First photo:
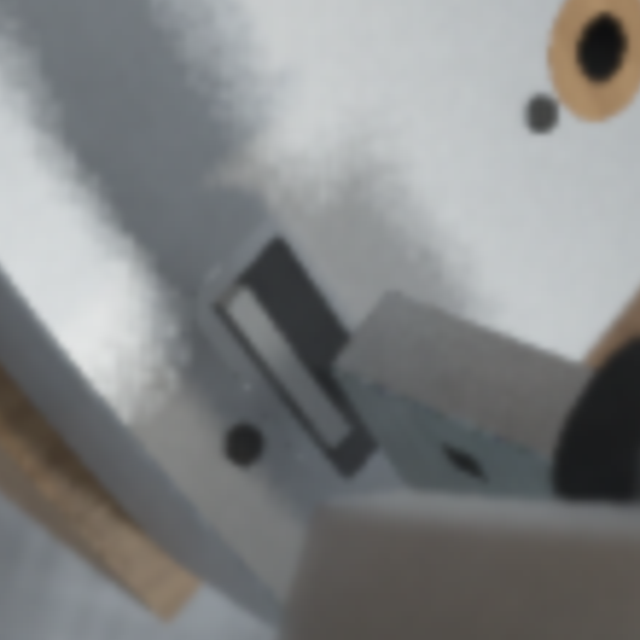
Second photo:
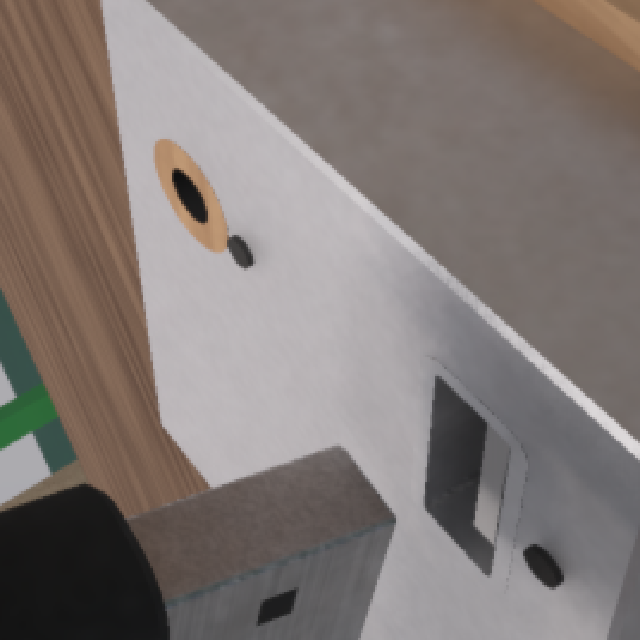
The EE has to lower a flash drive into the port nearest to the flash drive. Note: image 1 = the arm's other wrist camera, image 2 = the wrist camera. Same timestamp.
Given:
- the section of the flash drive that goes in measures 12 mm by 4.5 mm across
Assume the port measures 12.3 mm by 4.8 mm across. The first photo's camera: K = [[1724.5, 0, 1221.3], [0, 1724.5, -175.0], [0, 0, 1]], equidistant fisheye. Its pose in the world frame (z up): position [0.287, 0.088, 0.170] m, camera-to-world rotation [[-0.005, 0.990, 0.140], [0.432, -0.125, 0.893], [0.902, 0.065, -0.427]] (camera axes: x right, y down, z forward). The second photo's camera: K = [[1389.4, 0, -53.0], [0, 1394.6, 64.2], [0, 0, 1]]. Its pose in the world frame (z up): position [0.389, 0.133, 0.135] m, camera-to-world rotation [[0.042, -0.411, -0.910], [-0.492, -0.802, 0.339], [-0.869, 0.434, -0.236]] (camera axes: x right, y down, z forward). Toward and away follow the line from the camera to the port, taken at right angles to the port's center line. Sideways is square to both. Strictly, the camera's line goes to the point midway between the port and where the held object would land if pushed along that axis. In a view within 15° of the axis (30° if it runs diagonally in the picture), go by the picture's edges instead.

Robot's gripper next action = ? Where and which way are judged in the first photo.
Tilt the flash drive's tail end 13° nearer to the camera, pivoting on its leading end. Then push it straight in.
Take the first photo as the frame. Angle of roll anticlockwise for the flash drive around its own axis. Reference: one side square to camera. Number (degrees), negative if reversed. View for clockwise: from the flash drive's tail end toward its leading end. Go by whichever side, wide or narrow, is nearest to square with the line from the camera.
-23
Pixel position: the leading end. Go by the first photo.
(406,410)
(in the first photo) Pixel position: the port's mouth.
(312,362)
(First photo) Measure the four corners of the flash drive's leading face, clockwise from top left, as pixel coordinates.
(386,283), (477,447), (427,524), (325,365)
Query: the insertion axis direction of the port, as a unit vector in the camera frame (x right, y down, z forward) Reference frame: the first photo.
[-0.90, -0.06, 0.43]
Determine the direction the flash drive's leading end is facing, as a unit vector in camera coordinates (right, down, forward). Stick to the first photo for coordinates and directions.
[-0.96, -0.17, 0.23]
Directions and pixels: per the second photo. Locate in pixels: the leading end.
(348,557)
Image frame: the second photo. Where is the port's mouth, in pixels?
(464,479)
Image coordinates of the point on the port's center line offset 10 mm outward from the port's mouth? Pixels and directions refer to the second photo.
(296,587)
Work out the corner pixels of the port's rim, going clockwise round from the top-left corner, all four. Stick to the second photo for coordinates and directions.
(436,371), (512,445), (490,579), (424,507)
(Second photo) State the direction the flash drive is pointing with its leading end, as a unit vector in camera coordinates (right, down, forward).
[0.93, -0.22, 0.29]
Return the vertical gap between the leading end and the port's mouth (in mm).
7.1
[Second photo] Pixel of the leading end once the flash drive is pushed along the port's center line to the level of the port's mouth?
(466,481)
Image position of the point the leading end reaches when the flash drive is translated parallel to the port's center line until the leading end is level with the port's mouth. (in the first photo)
(310,364)
